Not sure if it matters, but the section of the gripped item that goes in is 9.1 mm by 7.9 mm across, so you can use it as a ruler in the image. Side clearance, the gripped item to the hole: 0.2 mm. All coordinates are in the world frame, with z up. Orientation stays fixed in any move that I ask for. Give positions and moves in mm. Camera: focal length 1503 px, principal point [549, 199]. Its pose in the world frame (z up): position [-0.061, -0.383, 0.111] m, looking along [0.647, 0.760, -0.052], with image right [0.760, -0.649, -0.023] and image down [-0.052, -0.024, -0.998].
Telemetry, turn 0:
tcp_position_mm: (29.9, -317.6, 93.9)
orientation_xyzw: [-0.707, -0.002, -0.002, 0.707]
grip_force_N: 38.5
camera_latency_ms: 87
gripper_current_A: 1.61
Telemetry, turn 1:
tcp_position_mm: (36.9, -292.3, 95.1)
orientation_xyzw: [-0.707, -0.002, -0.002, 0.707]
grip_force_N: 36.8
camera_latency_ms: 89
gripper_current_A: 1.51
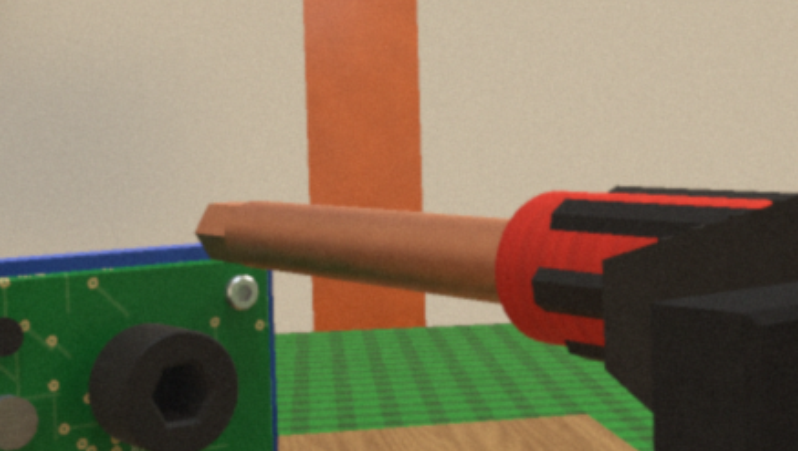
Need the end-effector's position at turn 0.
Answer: (29.9, -317.6, 93.9)
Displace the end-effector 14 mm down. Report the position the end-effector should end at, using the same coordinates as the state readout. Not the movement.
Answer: (36.9, -292.3, 81.1)
